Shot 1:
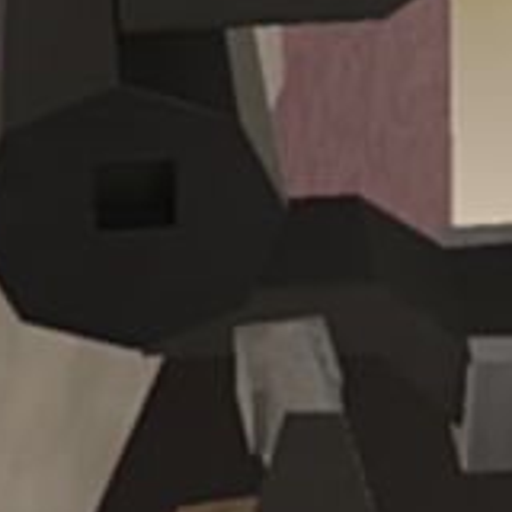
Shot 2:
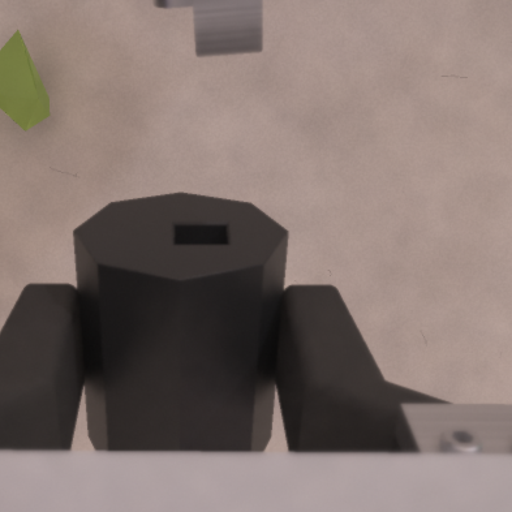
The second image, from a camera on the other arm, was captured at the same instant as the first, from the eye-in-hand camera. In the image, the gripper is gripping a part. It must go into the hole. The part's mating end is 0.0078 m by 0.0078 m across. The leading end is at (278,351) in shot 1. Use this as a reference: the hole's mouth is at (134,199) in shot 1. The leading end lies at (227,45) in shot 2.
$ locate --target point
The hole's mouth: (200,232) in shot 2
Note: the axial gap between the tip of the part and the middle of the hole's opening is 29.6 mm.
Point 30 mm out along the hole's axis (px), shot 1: (148,385)
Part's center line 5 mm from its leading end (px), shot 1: (289,390)
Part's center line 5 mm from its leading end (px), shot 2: (225,1)
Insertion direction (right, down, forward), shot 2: [0.00, 0.85, 0.53]
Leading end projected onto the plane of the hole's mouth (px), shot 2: (219,266)
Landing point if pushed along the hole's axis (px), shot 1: (248,172)

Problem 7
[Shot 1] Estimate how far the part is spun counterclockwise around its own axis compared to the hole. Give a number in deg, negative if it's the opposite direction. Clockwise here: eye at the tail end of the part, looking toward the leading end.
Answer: 0

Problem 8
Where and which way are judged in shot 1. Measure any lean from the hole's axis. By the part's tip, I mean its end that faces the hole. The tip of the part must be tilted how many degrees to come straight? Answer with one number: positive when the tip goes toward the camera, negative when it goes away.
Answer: -5°

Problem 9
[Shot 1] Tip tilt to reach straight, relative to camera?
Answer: 5° away from the camera.

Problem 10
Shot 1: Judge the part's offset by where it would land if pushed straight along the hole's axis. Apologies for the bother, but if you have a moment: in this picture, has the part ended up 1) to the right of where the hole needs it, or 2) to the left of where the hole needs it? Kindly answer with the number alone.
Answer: 1

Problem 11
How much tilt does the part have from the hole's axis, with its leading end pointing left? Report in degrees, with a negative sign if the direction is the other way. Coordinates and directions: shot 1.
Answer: 5

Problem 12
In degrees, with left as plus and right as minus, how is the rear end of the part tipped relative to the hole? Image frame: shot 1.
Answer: -5°

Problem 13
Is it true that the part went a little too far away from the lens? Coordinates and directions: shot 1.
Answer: No

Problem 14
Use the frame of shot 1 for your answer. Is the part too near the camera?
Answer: Yes

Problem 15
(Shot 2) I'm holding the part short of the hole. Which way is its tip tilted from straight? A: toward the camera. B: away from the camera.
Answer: B

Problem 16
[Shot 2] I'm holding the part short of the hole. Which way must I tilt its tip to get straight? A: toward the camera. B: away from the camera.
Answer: A
